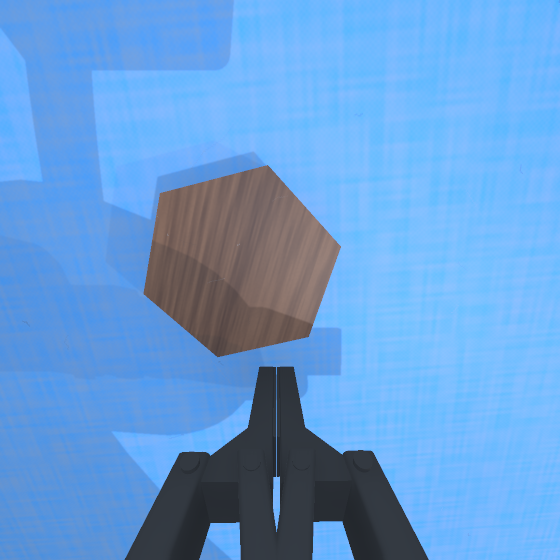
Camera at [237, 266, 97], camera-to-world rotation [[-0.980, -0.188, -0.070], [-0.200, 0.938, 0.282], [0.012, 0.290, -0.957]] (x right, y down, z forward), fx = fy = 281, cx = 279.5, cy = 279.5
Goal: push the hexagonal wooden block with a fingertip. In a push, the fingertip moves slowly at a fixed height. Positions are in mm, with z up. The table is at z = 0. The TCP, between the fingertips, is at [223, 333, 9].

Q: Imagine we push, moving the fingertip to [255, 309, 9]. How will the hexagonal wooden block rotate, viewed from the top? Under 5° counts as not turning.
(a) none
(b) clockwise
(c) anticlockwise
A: b
